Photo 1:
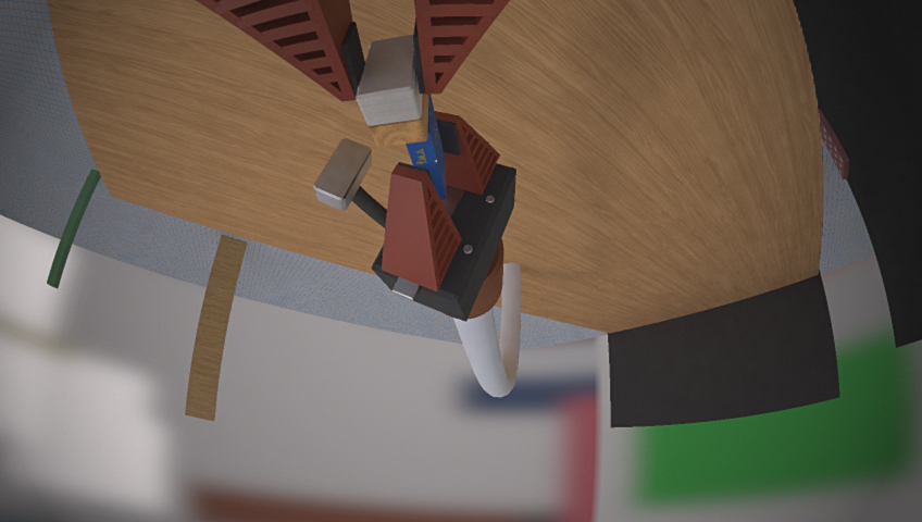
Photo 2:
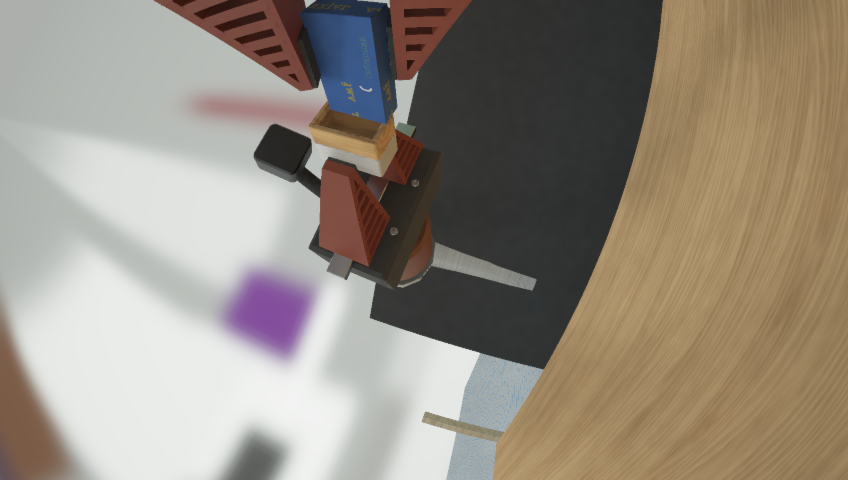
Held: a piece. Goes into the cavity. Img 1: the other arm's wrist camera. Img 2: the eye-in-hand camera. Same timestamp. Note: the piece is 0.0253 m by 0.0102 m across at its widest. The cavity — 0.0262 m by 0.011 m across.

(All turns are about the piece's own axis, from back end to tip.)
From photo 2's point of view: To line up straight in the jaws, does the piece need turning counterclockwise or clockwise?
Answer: Counterclockwise
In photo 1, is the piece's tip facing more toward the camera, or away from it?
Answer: Toward
